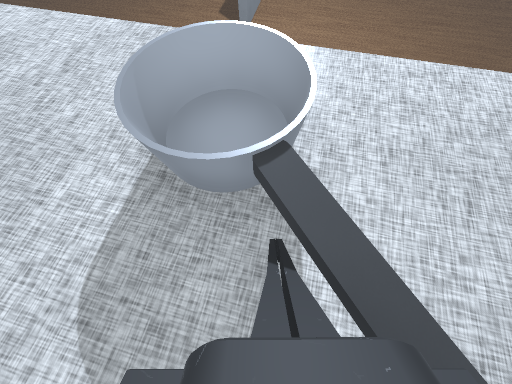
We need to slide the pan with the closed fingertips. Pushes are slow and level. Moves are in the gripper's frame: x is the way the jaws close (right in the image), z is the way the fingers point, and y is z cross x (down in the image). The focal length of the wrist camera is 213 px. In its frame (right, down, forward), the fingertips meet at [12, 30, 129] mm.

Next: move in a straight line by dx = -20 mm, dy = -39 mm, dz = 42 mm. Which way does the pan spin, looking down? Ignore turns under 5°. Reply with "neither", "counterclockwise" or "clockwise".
neither
